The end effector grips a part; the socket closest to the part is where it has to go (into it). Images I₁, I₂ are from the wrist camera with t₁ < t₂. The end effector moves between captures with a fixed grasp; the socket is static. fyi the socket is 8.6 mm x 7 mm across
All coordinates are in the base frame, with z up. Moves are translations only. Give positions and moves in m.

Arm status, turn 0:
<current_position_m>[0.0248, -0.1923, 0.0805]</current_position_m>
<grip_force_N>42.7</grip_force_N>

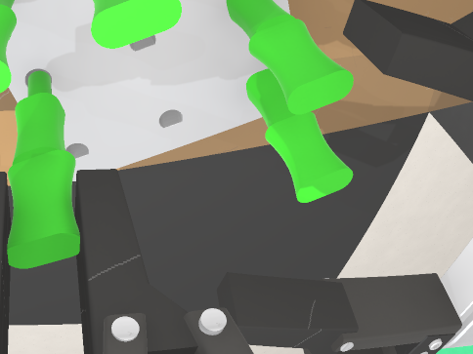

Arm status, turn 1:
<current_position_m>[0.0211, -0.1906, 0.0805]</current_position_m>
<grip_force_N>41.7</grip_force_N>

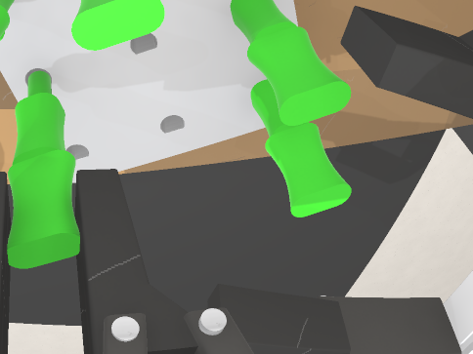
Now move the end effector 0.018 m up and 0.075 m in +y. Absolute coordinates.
[0.0211, -0.1156, 0.0985]
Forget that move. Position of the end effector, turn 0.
[0.0248, -0.1923, 0.0805]
